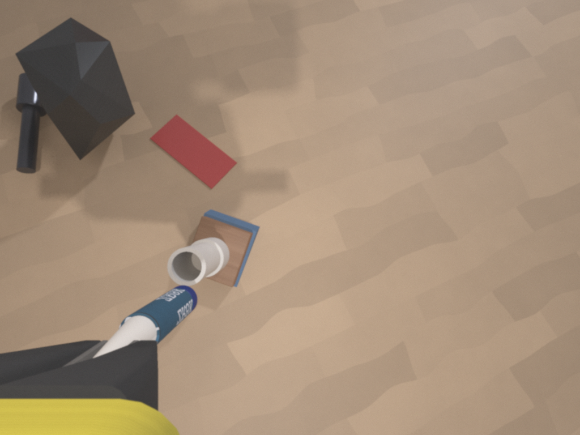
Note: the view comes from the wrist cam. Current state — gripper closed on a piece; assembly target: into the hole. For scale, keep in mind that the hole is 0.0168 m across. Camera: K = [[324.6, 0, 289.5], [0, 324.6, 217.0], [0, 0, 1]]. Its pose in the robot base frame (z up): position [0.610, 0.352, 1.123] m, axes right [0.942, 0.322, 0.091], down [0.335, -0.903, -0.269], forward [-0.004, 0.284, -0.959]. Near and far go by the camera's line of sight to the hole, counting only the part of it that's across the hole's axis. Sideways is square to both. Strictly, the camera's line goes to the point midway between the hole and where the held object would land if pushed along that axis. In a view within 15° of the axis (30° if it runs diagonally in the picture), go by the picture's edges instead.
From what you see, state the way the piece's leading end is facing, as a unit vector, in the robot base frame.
[0.00, 0.28, -0.96]

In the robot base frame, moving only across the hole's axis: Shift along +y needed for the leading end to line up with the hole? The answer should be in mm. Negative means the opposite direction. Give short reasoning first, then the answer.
Move down in the image ≈ -14.2 mm, along [0.78, -0.60, -0.18]
Move farther from the camera ≈ -8.1 mm, along [-0.63, -0.75, -0.22]
y: -14.2 × -0.6 + -8.1 × -0.75 = 14.6 mm
=> 14.6

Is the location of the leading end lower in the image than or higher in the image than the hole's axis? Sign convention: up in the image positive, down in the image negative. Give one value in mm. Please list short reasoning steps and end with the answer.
Leading end at [183, 299], hole at [186, 266]
Gap along the axis ≈ 6.8 mm
Pushed straight in, it lands at [187, 296]
Its miss has a component of 25.6 px down in the image
Scale that way ≈ 1.81 px/mm
Offset = 25.6 / 1.81 = 14.1 mm
=> -14.1

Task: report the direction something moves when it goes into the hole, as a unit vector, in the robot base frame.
[0.00, 0.28, -0.96]

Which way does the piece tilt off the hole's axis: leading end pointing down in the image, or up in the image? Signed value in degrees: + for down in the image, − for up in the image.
0

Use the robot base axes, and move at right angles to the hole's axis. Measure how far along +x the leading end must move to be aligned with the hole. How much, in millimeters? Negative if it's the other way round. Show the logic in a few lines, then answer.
Move down in the image ≈ -14.2 mm, along [0.78, -0.60, -0.18]
Move farther from the camera ≈ -8.1 mm, along [-0.63, -0.75, -0.22]
x: -14.2 × 0.78 + -8.1 × -0.63 = -6.0 mm
=> -6.0

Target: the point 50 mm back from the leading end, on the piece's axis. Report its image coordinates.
[140, 332]

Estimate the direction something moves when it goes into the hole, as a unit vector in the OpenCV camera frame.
[0.00, 0.00, 1.00]

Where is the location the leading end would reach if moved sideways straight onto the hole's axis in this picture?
[182, 268]
